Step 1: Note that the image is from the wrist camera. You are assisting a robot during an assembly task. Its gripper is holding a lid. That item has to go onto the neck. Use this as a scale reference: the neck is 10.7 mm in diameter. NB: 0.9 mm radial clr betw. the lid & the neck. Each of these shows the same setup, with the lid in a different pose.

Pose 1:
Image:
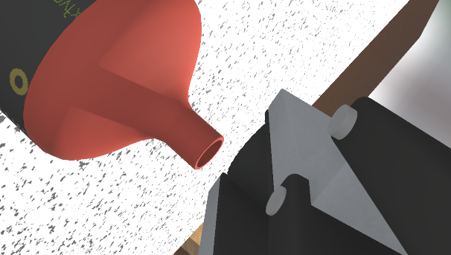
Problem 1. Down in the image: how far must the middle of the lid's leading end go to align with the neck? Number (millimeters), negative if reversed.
+8.0
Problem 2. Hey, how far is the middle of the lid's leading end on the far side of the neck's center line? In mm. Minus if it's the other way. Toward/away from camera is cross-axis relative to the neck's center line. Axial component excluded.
-6.8

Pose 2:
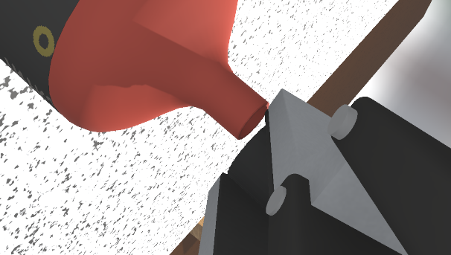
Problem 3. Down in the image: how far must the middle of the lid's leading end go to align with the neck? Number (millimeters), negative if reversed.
-4.1
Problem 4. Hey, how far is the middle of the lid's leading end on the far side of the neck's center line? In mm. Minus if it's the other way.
+5.3

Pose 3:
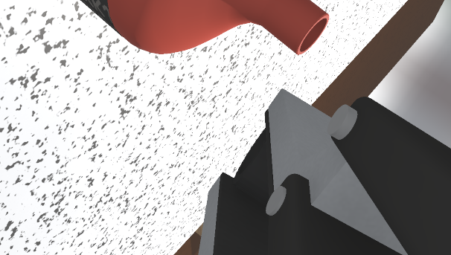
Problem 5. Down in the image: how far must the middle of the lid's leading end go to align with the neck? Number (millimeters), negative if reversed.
-27.8
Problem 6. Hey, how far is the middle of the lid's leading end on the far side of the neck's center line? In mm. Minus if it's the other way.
+4.4

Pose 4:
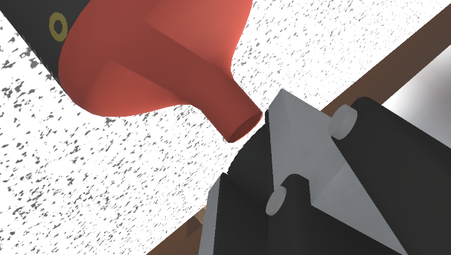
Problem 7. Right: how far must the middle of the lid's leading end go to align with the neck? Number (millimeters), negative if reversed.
+1.5

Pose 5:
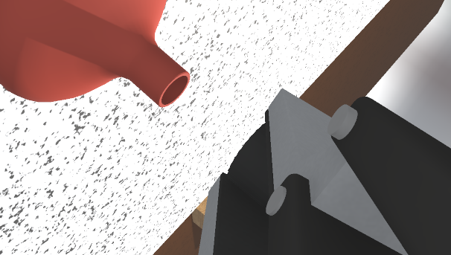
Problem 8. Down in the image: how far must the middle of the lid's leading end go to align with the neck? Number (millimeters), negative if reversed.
+1.8

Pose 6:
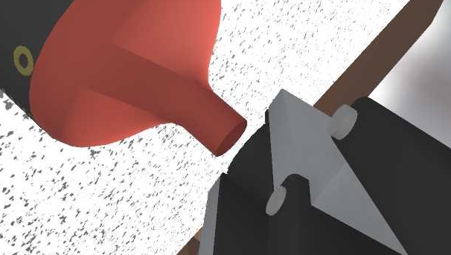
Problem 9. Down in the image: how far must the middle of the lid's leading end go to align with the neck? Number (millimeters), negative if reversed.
+1.8
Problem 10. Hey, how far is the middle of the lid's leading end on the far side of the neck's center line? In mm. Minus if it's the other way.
+4.2
